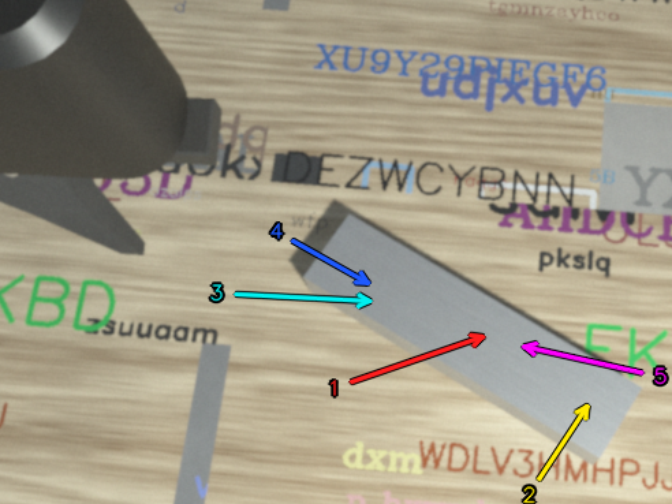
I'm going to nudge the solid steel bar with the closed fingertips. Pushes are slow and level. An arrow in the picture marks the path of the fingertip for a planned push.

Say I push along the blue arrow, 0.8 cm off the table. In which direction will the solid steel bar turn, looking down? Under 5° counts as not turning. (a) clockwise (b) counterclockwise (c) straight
c
